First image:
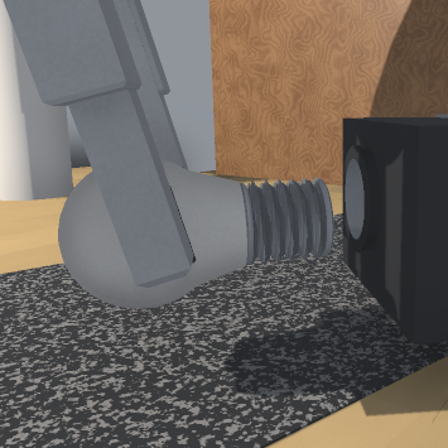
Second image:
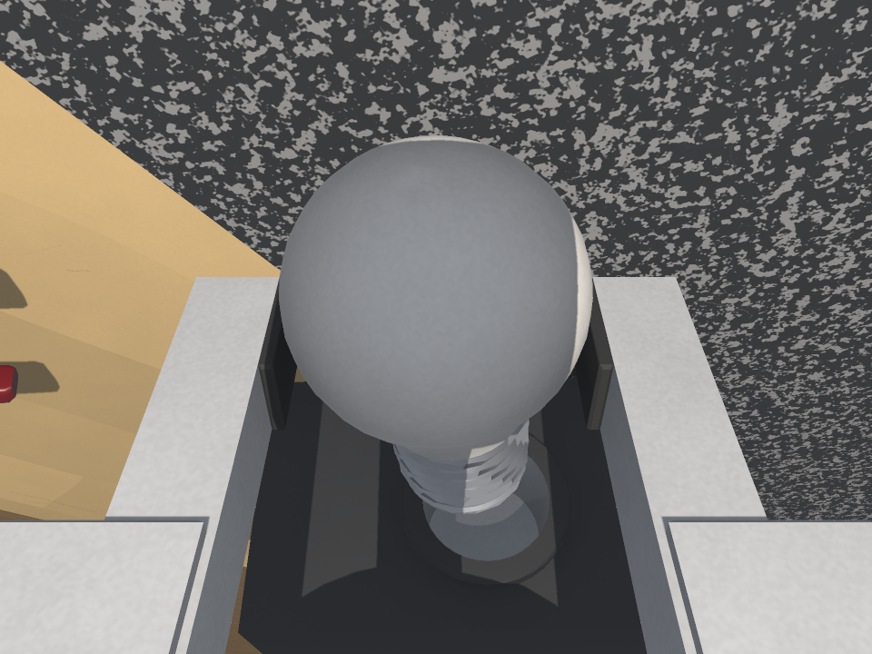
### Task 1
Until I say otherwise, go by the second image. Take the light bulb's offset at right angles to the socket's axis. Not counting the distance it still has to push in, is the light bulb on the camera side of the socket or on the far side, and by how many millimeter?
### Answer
On the far side, 4.5 mm.
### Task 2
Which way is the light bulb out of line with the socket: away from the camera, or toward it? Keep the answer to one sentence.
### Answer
It is out of line away from the camera.
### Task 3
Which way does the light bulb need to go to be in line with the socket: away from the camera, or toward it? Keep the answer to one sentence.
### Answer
It needs to go toward the camera.
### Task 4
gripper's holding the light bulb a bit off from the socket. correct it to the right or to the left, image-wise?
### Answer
to the right
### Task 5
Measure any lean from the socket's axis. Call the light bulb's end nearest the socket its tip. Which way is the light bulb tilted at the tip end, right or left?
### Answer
Right
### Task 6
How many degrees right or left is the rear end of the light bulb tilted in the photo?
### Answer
4° left.
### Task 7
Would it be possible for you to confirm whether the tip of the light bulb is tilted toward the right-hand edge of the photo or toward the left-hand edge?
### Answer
It is tilted toward the right-hand edge.
